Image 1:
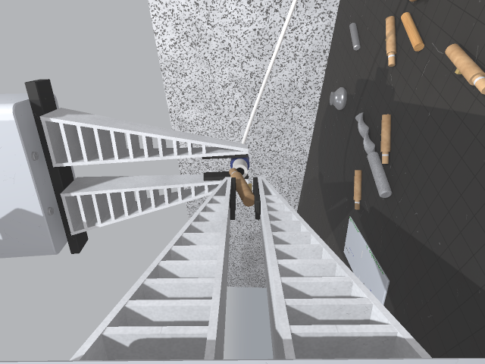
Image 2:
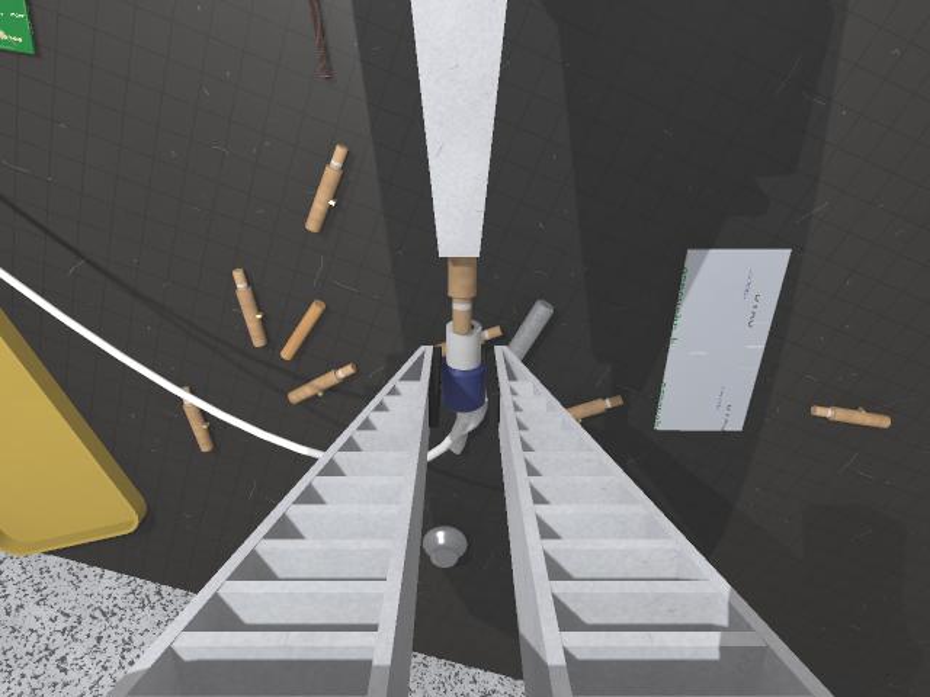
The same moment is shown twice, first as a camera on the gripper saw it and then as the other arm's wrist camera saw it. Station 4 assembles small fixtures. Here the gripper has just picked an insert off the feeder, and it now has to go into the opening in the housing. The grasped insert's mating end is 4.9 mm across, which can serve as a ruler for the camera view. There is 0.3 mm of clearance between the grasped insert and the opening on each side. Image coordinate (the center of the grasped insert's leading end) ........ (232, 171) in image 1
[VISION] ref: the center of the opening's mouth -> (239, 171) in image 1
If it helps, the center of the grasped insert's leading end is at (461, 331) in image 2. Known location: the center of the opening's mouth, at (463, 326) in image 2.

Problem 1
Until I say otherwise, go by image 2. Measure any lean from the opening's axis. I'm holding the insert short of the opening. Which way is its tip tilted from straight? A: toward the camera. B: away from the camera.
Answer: A

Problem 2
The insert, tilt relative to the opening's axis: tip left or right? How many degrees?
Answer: 0°

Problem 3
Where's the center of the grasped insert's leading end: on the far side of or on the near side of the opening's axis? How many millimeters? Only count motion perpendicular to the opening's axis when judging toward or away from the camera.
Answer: near side, 4.2 mm

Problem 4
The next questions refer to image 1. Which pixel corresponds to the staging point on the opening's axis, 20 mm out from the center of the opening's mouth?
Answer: (239, 185)

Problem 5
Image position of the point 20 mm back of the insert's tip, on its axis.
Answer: (240, 184)

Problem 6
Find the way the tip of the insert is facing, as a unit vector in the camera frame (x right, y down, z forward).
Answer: [-0.23, -0.38, 0.90]

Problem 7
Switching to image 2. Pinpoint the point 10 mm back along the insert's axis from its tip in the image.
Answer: (462, 293)

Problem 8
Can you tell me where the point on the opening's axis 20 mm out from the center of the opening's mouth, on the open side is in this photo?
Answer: (464, 254)

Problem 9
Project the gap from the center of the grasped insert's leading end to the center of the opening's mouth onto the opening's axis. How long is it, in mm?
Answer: 0.7 mm

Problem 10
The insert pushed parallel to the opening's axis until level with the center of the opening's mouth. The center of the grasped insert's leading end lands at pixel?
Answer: (461, 333)

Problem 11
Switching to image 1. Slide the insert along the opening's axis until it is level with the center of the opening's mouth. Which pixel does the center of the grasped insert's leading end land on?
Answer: (232, 171)

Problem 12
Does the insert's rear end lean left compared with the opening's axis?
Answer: no

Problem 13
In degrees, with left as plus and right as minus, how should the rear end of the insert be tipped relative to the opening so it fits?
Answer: +13°
